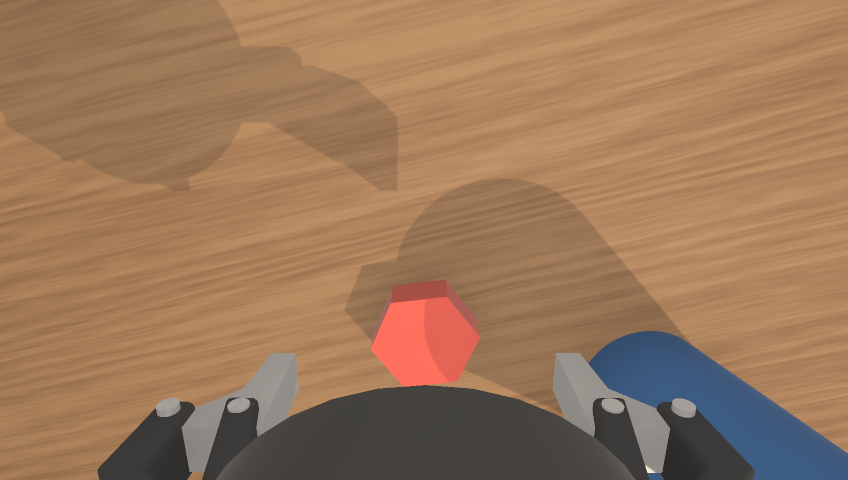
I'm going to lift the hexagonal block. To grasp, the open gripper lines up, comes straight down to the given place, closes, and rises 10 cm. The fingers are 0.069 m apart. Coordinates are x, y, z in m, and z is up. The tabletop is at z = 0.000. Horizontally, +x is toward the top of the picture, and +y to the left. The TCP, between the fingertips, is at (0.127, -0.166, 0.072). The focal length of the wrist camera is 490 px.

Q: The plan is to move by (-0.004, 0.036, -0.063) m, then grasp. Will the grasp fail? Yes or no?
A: Yes

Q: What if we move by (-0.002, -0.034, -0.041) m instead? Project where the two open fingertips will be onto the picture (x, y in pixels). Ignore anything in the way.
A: (424, 310) and (622, 310)

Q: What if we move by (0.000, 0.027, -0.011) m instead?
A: (212, 350) and (450, 350)

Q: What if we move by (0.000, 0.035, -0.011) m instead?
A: (187, 349) and (424, 349)

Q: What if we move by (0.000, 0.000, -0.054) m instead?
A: (333, 290) and (517, 291)
